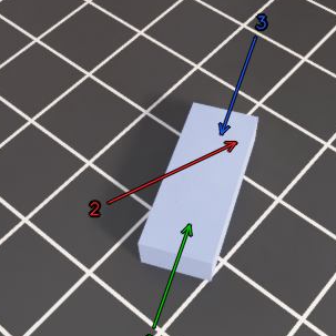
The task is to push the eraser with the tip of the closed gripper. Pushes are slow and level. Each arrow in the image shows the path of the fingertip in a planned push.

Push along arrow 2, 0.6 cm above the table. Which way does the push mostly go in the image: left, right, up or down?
right

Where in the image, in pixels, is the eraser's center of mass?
(201, 187)

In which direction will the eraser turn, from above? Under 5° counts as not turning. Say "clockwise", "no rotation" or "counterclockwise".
clockwise
